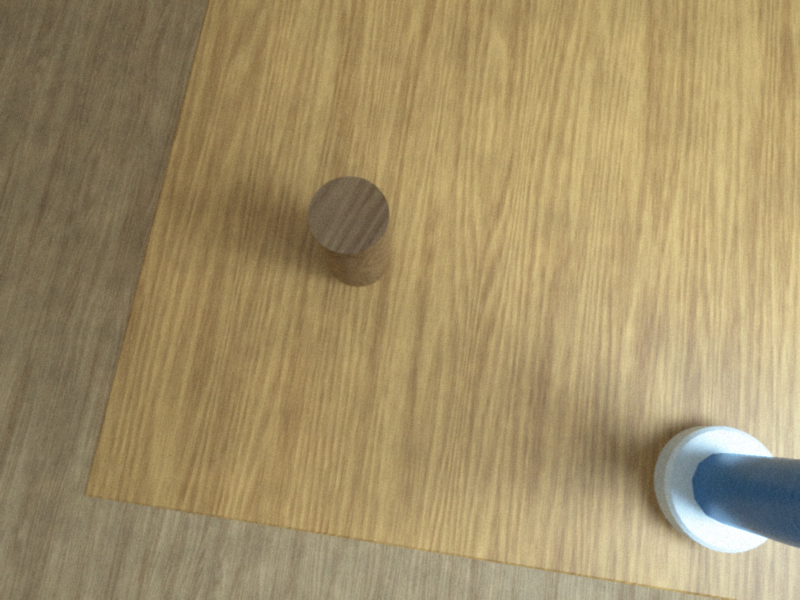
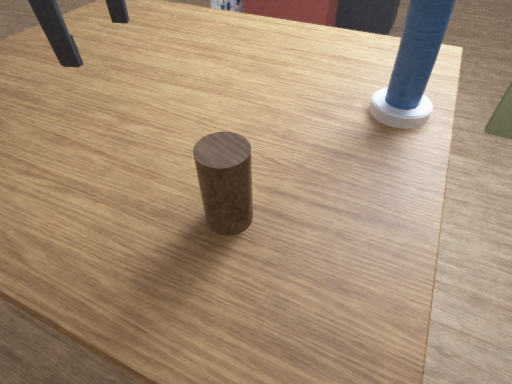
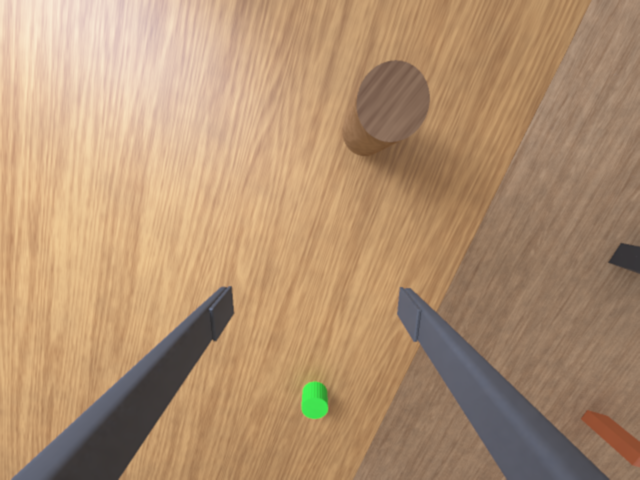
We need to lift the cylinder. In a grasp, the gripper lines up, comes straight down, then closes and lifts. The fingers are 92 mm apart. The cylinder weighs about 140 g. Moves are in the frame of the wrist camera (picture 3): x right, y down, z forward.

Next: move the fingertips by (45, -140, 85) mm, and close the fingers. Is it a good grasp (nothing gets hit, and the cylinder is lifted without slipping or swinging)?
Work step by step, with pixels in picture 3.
Open fingertips: (316, 124) and (416, 125)
Their height above the table: 56 mm
Way in: clear.
The fingers overlap it by 44 mm from their tips.
Width at the pads: 53 mm
Once gripped, the pads press on it head-on.
Weight: about 140 g
Center of mass: (376, 120), 6 mm horizontally from the middle of where it's gripped
The pads can hold that.
Answer: Yes
